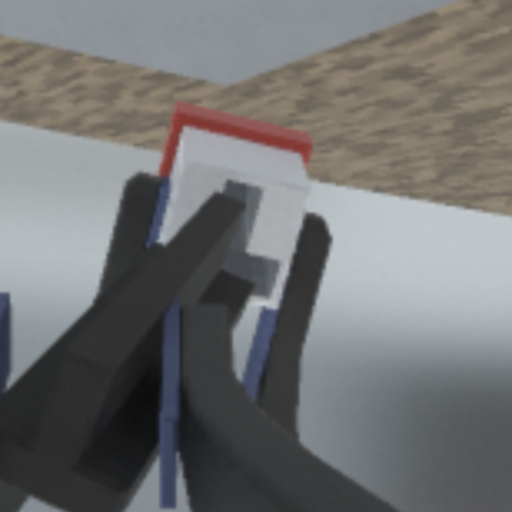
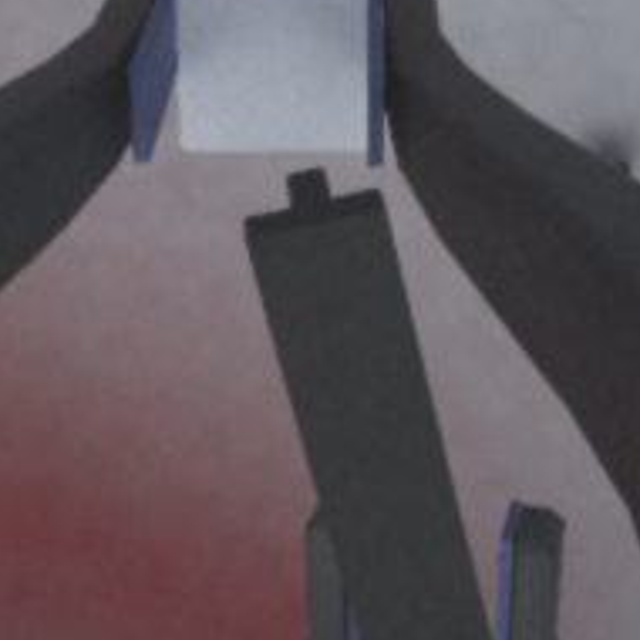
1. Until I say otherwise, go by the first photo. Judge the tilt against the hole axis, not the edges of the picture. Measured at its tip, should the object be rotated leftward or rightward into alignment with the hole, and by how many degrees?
Leftward, 11°
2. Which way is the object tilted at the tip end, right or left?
Right
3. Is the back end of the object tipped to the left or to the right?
left
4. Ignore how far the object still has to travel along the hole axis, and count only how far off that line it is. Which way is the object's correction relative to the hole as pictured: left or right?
Right
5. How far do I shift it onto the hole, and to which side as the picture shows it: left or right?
2.4 mm to the right
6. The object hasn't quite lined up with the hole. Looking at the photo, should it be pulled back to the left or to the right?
It should be pulled back to the right.
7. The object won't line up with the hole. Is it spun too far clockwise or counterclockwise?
It's spun 7° too far clockwise.
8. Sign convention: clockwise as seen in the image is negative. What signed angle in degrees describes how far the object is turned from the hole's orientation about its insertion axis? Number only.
-7
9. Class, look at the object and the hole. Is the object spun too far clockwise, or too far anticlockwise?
clockwise
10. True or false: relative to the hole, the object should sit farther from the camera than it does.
True
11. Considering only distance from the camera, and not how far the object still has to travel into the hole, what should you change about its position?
Move it farther from the camera
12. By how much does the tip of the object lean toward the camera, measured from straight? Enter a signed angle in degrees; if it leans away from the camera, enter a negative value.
-5°
